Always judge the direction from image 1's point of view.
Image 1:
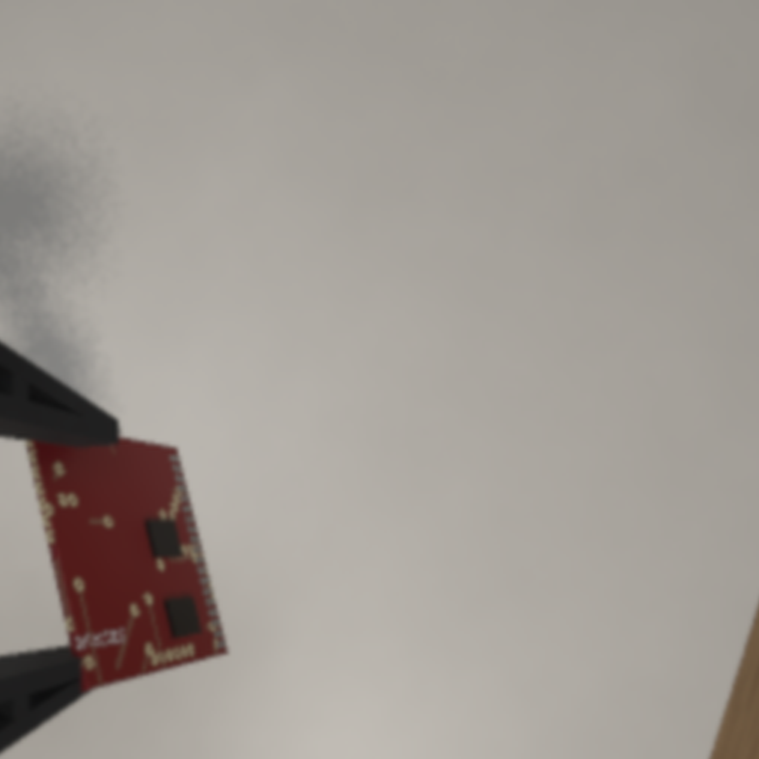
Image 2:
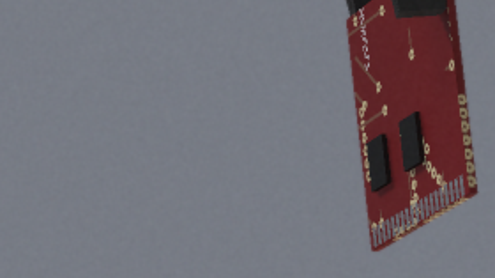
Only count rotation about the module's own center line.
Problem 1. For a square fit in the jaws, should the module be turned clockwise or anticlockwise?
clockwise
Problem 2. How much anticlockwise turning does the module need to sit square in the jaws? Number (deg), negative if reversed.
-16
